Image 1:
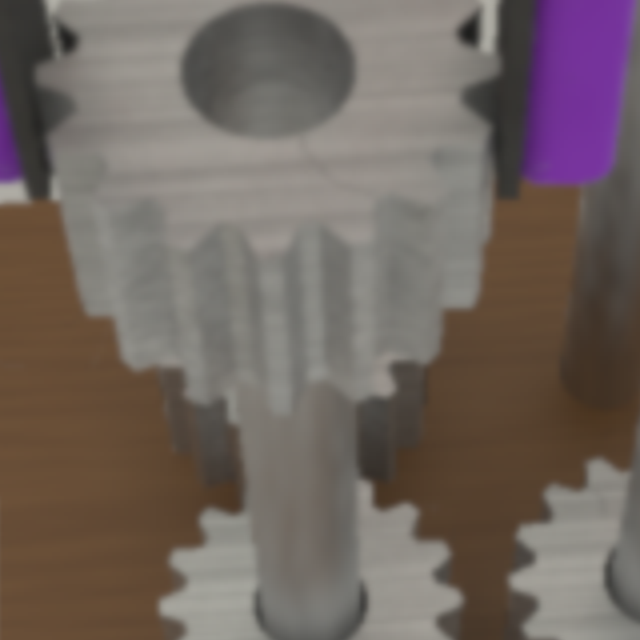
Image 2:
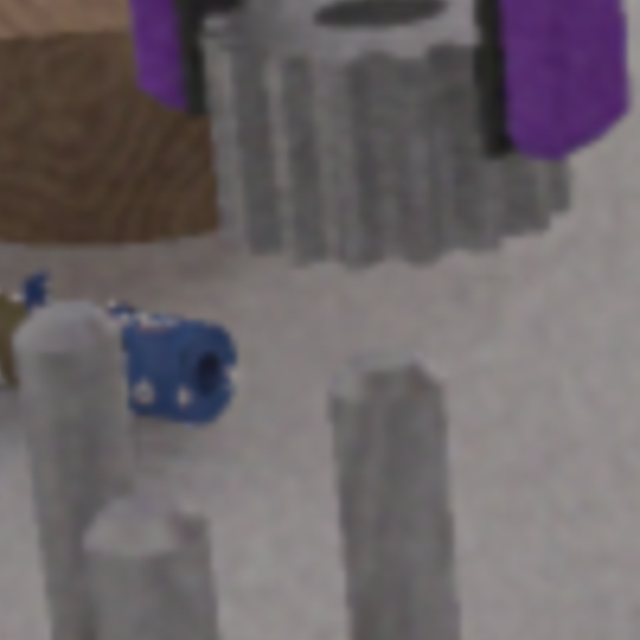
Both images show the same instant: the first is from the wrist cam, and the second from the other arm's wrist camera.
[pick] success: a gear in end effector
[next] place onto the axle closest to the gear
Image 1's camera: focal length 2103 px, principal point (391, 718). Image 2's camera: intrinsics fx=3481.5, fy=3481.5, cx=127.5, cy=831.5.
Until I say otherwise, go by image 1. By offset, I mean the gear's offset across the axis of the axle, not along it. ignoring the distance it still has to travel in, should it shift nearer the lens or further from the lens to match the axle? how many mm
further from the lens, 3.3 mm
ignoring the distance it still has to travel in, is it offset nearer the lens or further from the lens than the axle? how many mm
nearer the lens, 3.3 mm
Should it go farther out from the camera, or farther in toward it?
Farther out from the camera, 3.3 mm.
